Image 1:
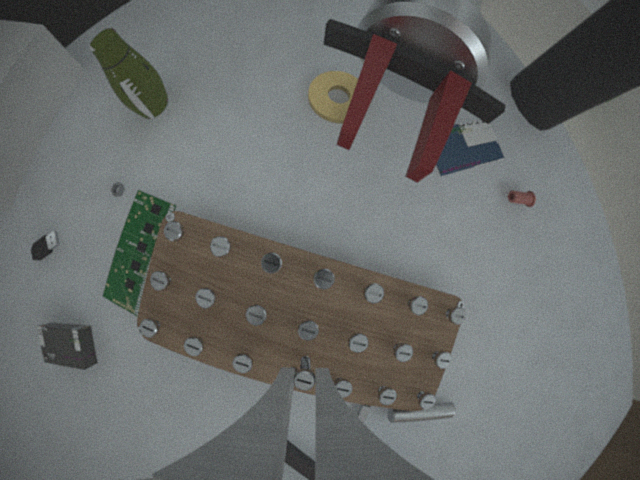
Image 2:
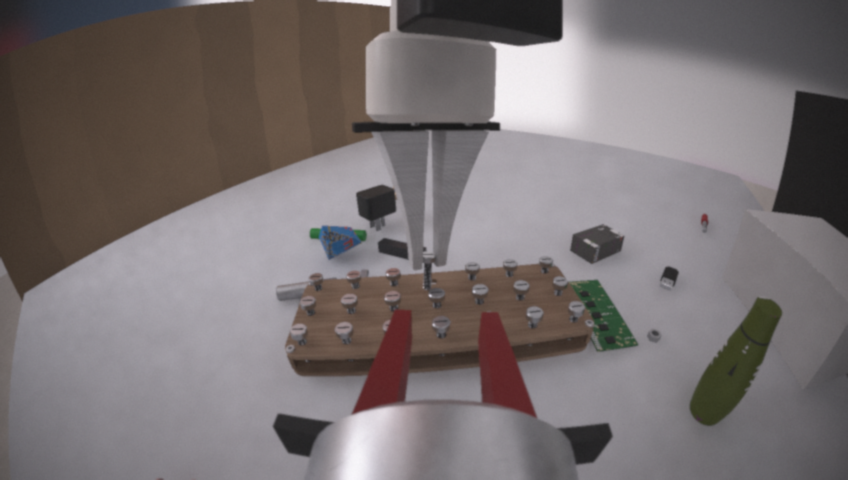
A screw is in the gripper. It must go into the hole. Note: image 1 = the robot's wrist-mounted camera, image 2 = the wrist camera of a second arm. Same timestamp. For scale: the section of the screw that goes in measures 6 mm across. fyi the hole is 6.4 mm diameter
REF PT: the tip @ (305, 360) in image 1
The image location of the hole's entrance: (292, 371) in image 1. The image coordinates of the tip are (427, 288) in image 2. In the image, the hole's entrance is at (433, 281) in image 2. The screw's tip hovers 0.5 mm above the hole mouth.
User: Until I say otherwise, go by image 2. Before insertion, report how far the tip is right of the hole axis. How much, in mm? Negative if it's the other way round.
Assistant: -4.9
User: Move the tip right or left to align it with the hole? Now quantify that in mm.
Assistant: right, 4.9 mm
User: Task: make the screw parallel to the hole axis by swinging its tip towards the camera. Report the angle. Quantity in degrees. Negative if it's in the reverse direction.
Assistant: -5
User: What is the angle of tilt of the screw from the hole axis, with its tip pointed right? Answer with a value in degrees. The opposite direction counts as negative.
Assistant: -4
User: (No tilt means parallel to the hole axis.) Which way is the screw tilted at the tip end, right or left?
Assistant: Left
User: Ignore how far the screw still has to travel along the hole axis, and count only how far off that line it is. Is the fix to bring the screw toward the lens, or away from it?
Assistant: Away from the lens, 9.6 mm.
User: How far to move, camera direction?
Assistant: 9.6 mm away from the camera.
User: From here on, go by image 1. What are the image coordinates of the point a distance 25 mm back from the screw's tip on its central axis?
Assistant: (304, 379)
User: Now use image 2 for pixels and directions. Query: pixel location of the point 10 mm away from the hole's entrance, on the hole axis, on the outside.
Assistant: (433, 270)
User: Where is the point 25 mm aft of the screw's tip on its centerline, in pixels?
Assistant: (427, 258)
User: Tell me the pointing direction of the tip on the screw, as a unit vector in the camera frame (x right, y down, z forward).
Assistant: [-0.01, 0.92, 0.40]
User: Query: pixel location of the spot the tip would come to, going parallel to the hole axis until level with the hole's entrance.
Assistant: (427, 288)
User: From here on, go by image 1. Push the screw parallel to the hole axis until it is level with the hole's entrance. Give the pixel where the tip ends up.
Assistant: (305, 360)
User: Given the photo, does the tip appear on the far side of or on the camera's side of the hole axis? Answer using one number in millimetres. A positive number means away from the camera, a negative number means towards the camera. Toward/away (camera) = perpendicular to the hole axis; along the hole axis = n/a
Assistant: -6.6
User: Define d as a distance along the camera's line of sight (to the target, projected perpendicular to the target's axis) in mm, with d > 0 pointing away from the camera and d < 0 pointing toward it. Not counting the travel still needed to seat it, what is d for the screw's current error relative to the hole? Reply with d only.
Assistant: -6.6
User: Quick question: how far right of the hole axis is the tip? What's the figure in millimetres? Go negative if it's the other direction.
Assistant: 8.5
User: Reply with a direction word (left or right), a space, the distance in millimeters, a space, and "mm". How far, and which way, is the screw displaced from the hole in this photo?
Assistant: right 8.5 mm
